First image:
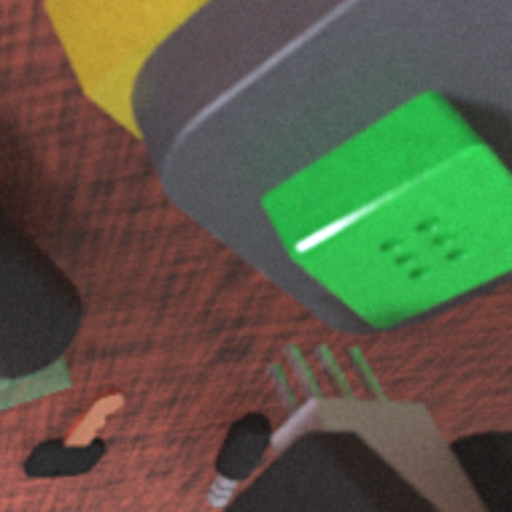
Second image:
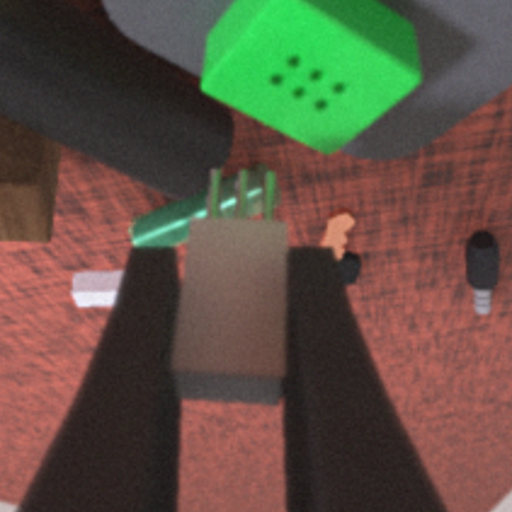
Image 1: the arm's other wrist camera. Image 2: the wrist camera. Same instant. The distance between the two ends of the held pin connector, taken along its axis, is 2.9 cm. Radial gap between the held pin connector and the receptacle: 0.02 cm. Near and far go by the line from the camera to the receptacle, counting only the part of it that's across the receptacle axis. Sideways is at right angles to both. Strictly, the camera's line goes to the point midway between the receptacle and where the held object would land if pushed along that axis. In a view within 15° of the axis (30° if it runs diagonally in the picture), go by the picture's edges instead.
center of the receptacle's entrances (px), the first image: (425, 250)
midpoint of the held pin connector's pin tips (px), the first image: (311, 358)
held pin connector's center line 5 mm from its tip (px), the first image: (328, 392)
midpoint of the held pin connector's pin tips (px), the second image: (243, 181)
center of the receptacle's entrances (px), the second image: (309, 85)
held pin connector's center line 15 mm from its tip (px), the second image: (235, 279)
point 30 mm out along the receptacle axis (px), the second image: (310, 299)
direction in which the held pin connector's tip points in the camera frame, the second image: [0.07, -0.80, 0.60]
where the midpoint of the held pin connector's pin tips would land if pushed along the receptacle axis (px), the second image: (245, 146)
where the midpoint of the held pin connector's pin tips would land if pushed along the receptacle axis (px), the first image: (291, 318)
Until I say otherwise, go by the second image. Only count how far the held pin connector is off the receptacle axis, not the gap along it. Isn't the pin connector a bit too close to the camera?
No
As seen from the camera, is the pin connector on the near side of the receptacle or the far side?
far
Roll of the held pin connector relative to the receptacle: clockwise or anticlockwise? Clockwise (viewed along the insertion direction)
anticlockwise
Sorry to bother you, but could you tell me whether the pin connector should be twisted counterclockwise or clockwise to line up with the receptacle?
Clockwise
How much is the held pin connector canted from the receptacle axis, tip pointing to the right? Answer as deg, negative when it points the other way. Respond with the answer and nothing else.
0
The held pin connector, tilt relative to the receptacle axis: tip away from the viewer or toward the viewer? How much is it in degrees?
0°
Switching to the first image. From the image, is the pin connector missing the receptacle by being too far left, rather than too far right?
Yes
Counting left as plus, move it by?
-13.8 mm
